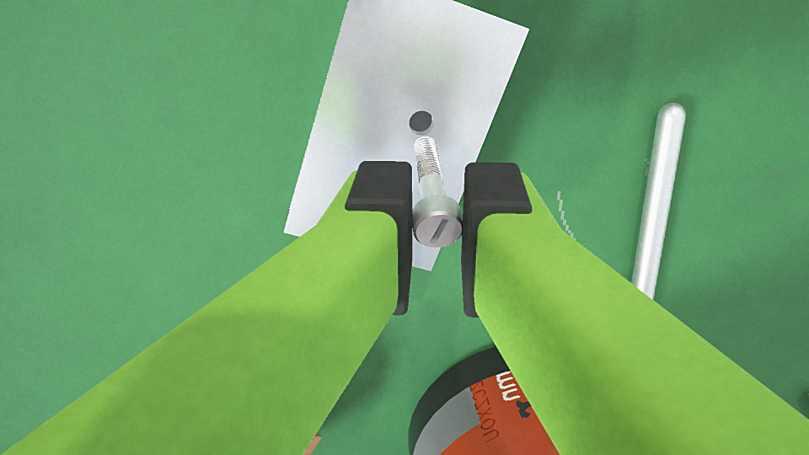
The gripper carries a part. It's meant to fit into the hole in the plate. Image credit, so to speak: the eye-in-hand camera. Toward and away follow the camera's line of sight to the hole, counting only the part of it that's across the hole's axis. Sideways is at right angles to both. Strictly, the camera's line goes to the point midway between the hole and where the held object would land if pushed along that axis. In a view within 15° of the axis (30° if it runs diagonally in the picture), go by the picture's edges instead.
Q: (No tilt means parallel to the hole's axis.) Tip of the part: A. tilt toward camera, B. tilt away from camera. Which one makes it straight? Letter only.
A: B
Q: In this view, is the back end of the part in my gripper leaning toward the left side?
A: Yes
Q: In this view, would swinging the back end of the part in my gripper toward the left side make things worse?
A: Yes
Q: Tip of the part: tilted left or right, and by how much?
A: Right by 8.1°
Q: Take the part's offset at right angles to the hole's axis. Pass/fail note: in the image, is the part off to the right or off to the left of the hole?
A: Off to the left
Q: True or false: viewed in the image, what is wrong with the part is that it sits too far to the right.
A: False
